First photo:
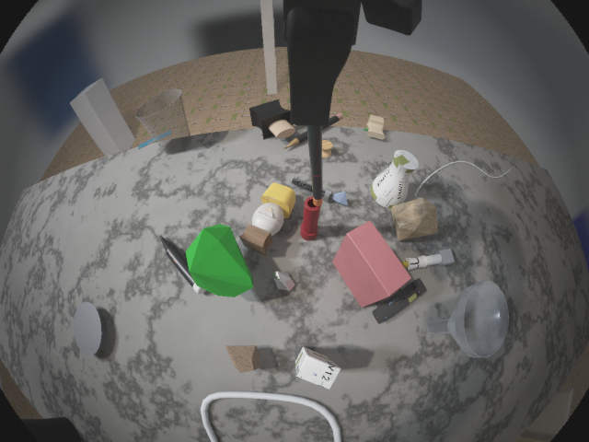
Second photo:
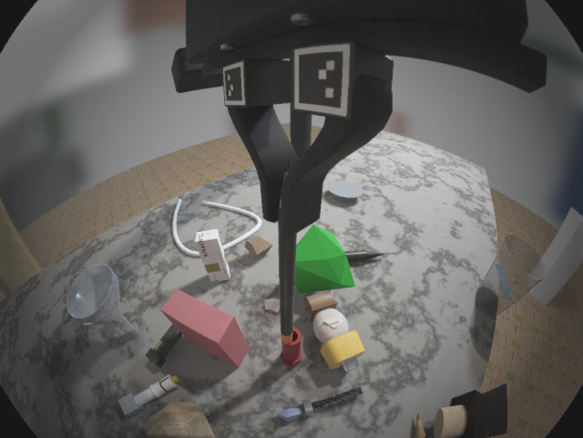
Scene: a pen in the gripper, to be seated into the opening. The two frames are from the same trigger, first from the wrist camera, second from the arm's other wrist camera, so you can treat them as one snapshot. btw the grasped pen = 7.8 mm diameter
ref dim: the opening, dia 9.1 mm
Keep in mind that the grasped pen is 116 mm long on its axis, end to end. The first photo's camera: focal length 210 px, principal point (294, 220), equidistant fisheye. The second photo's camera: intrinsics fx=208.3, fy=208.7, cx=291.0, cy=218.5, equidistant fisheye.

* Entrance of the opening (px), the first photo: (312, 203)
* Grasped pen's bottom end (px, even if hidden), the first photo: (317, 202)
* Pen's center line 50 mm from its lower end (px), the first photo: (316, 165)
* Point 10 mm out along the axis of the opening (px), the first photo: (313, 196)
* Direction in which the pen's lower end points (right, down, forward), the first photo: [0.12, 0.39, 0.91]
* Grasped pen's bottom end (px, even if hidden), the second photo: (286, 339)
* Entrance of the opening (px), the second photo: (291, 336)
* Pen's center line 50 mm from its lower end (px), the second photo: (286, 291)
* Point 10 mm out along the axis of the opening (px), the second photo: (291, 330)
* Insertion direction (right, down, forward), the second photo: [0.00, 0.81, 0.59]
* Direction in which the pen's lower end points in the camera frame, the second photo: [-0.02, 0.89, 0.46]
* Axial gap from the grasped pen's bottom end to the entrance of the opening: 0.9 mm
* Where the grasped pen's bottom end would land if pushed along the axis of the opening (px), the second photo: (286, 339)
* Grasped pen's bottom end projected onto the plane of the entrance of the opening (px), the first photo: (317, 203)
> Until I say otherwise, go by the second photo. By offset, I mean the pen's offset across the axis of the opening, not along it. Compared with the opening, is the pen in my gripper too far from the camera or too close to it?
It's too close to the camera.
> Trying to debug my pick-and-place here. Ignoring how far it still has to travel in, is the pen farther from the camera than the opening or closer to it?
Closer
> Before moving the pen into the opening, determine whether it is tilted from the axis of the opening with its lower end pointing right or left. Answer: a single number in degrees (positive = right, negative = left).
-1
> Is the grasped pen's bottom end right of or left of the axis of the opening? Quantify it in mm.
Left, 3.2 mm
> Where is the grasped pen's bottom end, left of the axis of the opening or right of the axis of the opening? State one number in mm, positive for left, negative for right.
3.2
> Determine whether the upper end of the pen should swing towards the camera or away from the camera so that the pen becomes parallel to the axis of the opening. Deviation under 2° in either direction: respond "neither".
Towards
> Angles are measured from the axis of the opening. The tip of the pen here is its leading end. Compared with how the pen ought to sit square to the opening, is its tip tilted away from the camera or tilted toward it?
Toward it
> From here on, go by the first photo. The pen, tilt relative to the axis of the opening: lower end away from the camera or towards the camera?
Away
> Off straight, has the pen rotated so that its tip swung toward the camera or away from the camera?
Away from the camera
